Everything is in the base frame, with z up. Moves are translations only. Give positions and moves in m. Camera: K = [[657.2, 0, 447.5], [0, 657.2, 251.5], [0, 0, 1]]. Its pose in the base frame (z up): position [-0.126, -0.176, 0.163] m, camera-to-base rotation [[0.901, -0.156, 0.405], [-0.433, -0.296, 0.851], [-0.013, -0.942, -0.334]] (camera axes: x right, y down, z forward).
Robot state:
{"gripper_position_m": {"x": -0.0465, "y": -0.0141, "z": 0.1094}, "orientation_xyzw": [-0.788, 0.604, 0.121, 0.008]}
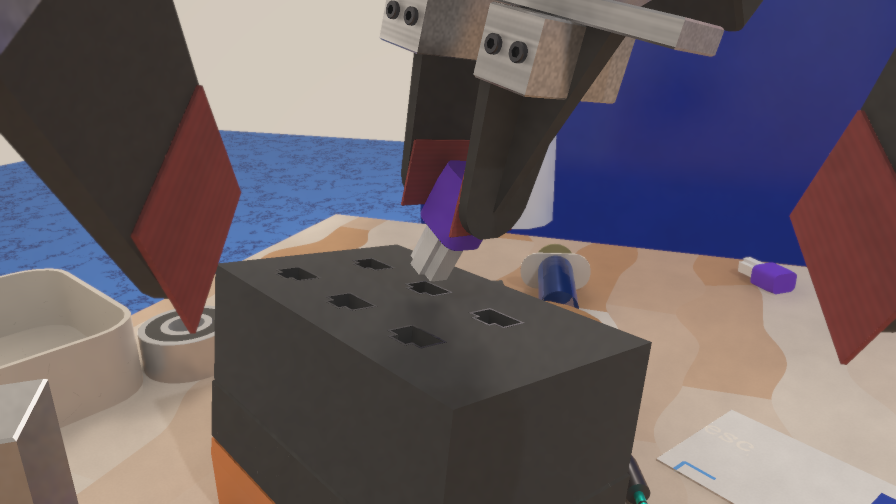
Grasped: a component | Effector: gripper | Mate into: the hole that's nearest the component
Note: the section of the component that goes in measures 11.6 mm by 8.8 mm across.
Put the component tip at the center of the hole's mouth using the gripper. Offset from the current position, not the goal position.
{"x": 0.0012, "y": 0.0029, "z": -0.0079}
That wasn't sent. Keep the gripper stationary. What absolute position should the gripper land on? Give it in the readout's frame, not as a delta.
{"x": -0.0465, "y": -0.0141, "z": 0.1094}
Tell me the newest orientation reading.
[-0.788, 0.604, 0.121, 0.008]
